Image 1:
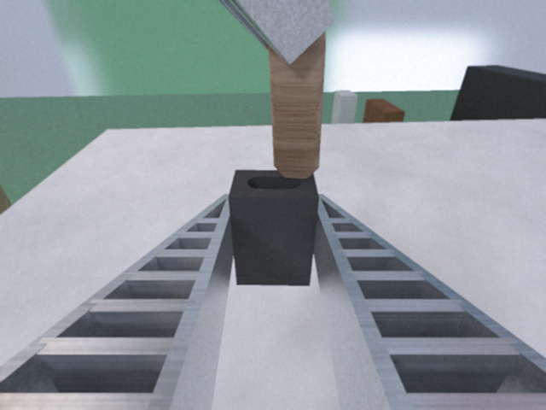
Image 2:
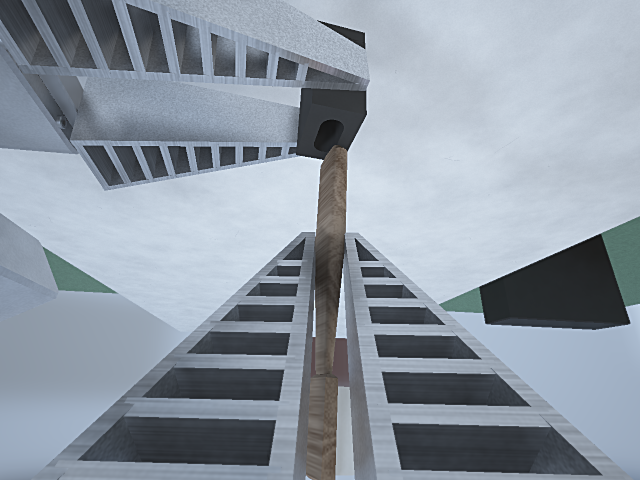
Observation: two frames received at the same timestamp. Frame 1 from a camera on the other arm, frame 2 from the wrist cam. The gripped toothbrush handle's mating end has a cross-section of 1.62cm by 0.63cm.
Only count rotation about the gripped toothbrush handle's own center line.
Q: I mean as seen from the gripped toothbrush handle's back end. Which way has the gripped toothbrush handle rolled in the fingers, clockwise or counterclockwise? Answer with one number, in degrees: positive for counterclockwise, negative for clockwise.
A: -26
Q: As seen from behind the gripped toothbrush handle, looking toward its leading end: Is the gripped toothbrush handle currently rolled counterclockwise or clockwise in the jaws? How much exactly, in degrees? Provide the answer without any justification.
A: clockwise, 26°
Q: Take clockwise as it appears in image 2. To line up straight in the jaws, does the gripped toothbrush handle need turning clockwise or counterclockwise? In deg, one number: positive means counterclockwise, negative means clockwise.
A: 26
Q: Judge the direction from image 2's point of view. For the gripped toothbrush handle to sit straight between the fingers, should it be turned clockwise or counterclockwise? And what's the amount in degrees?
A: counterclockwise, 26°
